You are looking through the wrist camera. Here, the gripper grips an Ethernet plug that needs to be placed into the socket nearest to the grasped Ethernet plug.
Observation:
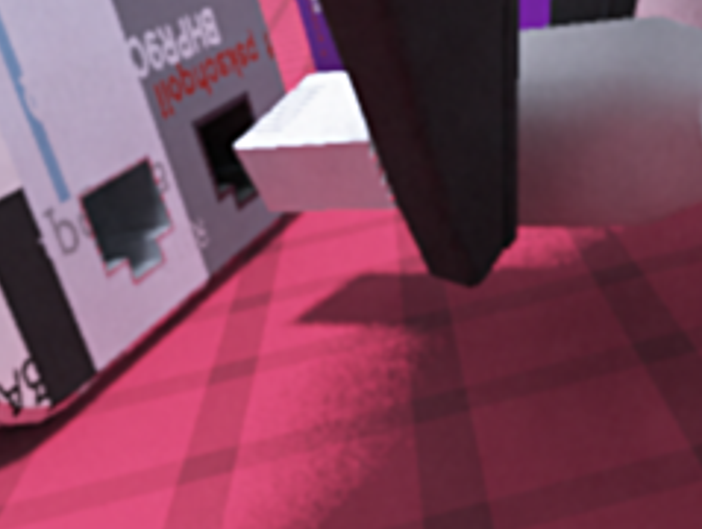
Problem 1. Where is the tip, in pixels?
[288, 143]
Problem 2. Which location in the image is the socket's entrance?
[128, 213]
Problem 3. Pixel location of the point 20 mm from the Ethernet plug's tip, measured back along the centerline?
[476, 131]
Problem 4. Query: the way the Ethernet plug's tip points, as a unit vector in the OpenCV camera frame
[-0.87, -0.03, 0.49]
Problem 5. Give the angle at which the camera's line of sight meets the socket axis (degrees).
56
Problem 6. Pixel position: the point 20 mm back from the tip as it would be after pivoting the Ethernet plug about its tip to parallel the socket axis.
[504, 108]
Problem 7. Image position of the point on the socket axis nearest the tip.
[299, 187]
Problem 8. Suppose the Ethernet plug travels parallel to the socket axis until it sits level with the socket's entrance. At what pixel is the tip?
[114, 170]
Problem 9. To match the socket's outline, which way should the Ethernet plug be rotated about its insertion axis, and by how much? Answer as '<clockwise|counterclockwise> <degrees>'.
clockwise 15
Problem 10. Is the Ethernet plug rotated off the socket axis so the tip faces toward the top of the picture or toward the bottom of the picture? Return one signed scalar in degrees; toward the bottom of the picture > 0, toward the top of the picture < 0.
-5
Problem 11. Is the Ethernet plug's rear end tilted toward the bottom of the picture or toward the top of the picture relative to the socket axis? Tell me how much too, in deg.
5° down
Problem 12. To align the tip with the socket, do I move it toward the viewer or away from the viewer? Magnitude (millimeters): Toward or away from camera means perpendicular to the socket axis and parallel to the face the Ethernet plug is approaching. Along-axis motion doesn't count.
1 mm away
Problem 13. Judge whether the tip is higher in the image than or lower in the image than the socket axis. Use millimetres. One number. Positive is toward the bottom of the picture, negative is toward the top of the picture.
-4
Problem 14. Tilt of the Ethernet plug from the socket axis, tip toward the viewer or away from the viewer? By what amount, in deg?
17° away
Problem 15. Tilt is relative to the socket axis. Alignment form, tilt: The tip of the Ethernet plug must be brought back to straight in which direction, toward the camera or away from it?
The tip must be brought back 17° toward the camera.
